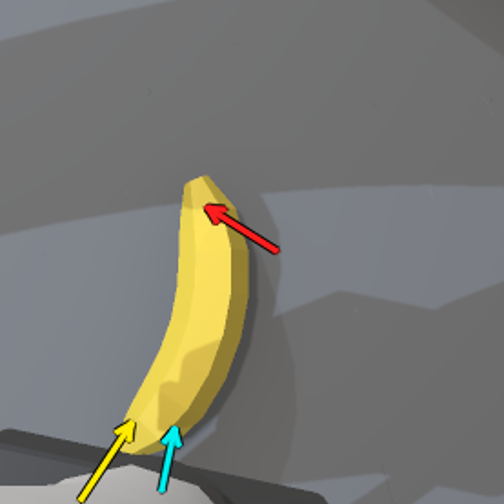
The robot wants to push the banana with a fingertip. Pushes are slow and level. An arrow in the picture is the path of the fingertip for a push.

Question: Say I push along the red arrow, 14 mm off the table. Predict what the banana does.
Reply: It slides, and turns counterclockwise by about 15° (seen from above).
